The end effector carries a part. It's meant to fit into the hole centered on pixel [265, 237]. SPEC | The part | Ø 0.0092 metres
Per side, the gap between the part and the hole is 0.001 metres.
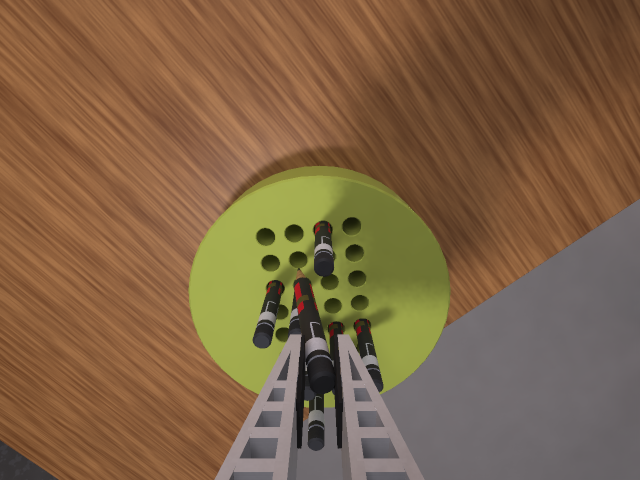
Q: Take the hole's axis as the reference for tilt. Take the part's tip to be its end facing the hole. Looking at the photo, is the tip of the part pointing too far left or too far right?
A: It's pointing too far left.
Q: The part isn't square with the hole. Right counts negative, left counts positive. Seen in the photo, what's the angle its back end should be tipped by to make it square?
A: 8°
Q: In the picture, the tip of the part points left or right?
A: left
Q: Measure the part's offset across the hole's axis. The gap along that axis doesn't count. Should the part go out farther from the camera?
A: No
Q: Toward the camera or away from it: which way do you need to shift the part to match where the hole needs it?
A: Toward
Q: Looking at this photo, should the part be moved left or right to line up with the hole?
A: It should be moved left.
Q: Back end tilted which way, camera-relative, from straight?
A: Toward the camera.
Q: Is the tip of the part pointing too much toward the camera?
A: No
